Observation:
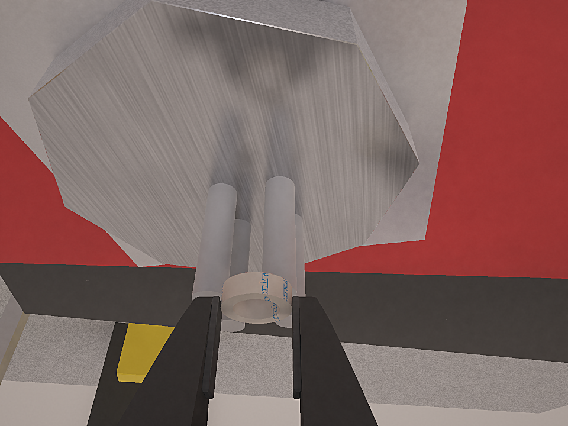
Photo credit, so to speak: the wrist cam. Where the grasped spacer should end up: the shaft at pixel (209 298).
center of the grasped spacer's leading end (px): (257, 288)
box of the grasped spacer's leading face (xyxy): [222, 271, 291, 303]
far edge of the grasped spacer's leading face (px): (254, 303)
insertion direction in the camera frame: [0.00, -0.78, 0.62]
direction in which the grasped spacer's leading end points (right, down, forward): [0.00, -0.79, 0.62]
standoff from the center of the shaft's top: 5.0 mm
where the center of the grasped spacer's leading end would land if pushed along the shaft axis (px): (258, 274)
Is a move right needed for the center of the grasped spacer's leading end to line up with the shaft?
no
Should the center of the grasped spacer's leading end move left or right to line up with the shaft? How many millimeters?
left, 15.9 mm
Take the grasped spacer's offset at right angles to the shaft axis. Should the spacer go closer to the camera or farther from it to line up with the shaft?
Farther
